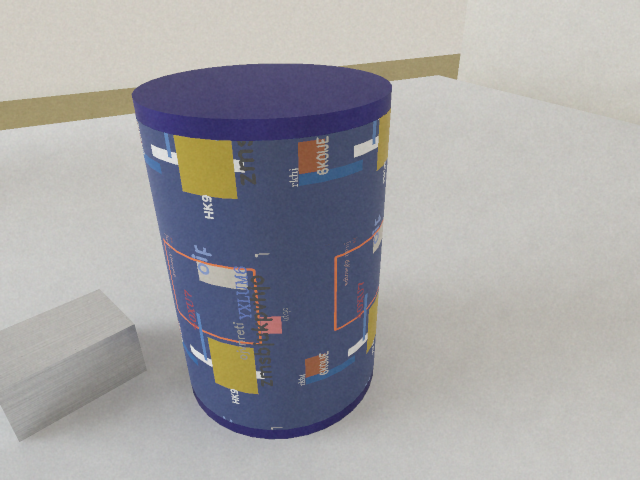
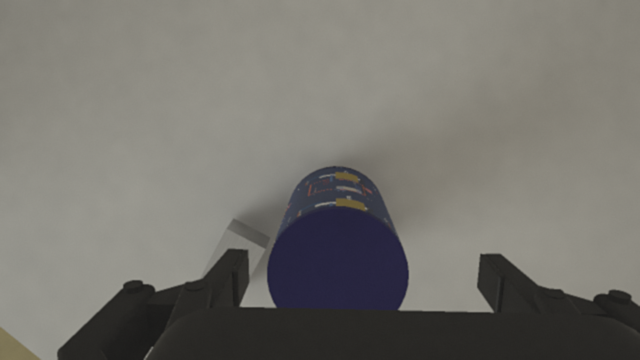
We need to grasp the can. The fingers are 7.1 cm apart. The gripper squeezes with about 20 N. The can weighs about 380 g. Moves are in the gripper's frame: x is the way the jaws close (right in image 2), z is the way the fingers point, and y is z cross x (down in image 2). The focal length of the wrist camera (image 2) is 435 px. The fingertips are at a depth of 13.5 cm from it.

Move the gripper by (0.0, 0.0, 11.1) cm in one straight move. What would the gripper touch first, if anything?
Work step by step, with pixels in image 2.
Path of the gripper's tip: (362, 268) to (349, 184)
Height above the table: 19.3 cm to 8.2 cm
Nothing is in the way.
Answer: Nothing

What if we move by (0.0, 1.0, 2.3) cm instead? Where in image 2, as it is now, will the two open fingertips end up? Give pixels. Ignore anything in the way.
(261, 266) and (455, 270)

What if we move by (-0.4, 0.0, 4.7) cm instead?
(261, 218) and (432, 221)

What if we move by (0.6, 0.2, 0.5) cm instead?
(269, 264) and (491, 269)

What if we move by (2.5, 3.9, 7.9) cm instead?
(329, 274) and (470, 276)
